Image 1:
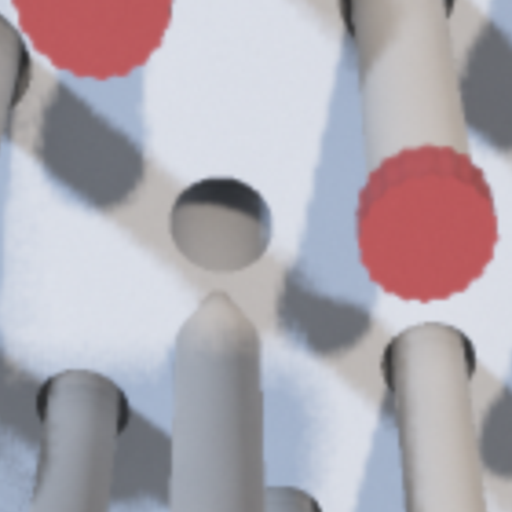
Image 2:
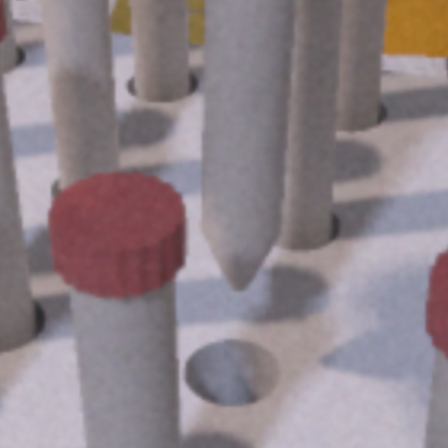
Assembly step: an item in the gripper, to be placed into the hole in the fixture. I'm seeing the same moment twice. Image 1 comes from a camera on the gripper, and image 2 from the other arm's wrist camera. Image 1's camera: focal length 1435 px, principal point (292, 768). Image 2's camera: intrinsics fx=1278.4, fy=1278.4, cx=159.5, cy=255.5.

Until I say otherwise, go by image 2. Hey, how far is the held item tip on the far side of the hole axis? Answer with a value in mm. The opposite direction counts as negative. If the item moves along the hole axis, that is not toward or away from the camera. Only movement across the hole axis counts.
+0.3
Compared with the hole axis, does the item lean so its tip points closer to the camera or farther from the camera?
Closer
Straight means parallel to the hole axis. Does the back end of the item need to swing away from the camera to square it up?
No
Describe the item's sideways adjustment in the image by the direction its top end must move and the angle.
Left, 2°
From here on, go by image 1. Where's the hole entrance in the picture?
(221, 225)
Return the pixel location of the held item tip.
(218, 298)
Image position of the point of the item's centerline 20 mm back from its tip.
(218, 396)
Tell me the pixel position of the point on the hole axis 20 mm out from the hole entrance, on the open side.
(217, 308)
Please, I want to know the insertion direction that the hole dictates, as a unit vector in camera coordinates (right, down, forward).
[-0.01, -0.77, 0.63]
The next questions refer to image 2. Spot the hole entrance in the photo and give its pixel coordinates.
(232, 371)
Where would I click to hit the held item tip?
(238, 285)
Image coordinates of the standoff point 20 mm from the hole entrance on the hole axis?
(231, 265)
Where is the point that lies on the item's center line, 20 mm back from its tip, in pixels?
(243, 163)
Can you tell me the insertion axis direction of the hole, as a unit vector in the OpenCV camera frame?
[0.04, 0.79, 0.61]
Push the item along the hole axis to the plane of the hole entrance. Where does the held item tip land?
(239, 370)
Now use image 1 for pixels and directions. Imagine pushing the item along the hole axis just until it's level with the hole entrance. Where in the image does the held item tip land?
(221, 232)
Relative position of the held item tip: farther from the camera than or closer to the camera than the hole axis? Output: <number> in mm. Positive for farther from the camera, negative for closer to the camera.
+1.0
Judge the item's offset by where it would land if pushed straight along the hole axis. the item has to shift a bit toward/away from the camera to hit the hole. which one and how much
toward, 1.0 mm
